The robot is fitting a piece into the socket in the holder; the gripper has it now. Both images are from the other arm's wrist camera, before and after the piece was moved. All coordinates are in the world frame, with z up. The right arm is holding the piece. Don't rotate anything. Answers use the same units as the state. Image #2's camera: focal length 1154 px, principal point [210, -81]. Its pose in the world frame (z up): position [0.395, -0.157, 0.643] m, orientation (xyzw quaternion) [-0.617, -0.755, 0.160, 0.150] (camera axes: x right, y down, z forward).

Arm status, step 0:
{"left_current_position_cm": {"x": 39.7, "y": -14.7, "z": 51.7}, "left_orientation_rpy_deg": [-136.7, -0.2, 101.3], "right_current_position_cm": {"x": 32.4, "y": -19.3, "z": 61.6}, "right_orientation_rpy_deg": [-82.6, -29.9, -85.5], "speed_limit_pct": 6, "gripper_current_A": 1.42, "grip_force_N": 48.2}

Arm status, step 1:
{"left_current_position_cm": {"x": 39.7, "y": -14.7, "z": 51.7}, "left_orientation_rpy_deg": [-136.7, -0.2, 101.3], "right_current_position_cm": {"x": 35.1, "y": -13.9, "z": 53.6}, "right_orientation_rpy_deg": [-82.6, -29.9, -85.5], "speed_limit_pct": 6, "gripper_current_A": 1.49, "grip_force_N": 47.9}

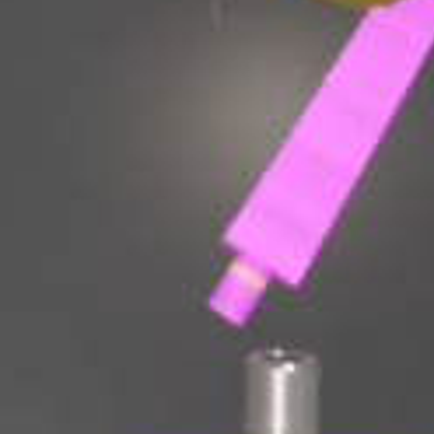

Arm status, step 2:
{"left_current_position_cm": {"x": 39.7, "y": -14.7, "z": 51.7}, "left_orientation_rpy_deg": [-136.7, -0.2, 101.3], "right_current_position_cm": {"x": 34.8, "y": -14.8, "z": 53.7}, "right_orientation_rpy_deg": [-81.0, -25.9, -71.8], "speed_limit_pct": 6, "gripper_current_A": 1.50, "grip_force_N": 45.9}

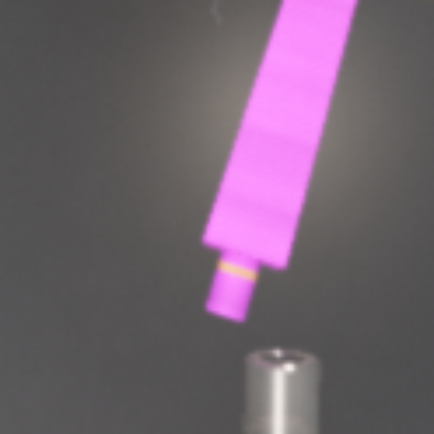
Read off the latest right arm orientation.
[-81.0, -25.9, -71.8]

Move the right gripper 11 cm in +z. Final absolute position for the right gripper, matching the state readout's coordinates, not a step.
{"x": 34.8, "y": -14.8, "z": 64.7}
